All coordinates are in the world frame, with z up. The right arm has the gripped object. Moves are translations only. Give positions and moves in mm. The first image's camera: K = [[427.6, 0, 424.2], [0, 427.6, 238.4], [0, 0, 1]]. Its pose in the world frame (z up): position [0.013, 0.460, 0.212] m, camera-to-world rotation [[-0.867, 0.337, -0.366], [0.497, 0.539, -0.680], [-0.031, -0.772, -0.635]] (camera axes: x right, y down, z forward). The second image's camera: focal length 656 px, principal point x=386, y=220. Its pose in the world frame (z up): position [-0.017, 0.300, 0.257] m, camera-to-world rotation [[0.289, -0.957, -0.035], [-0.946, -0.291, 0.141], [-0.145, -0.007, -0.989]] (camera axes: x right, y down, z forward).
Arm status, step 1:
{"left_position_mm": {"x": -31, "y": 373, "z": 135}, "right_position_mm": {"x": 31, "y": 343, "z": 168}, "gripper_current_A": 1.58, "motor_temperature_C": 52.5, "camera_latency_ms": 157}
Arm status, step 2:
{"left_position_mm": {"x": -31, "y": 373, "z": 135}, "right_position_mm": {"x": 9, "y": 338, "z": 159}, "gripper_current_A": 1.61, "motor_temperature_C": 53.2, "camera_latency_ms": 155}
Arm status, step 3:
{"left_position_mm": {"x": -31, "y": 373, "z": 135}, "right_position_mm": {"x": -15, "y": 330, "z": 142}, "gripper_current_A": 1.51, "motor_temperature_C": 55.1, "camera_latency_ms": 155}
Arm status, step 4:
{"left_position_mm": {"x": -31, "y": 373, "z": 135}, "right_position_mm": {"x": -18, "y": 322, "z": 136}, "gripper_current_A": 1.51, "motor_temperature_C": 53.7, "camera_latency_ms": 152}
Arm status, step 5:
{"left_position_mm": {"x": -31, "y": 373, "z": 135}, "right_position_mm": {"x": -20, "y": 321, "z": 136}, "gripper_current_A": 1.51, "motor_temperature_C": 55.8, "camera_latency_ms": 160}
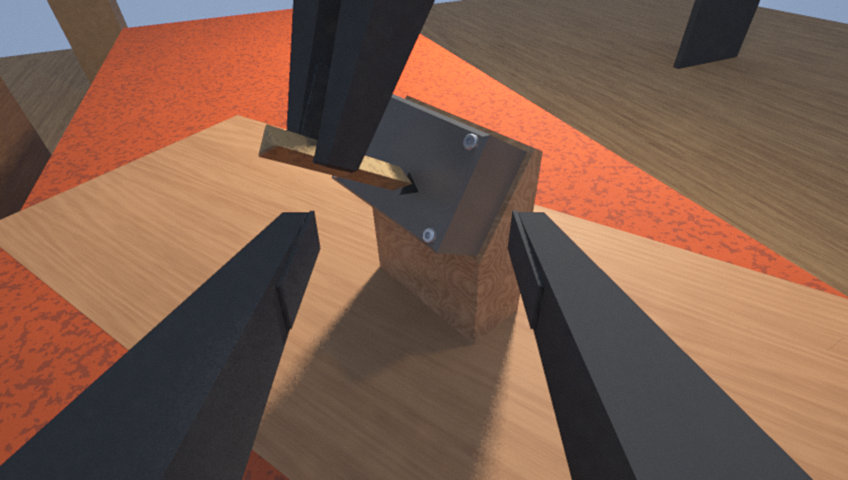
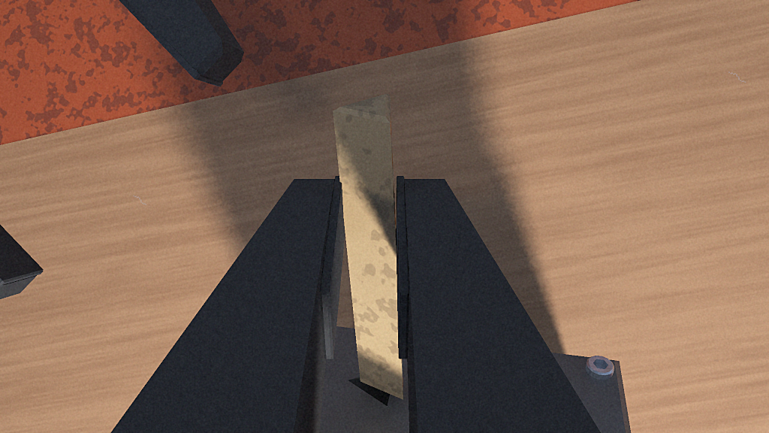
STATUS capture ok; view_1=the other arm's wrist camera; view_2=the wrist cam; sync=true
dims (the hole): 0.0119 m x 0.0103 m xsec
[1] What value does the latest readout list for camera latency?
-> 160 ms
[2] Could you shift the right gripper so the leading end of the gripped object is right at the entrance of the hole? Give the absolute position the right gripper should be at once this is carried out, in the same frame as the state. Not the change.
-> {"x": -22, "y": 324, "z": 134}
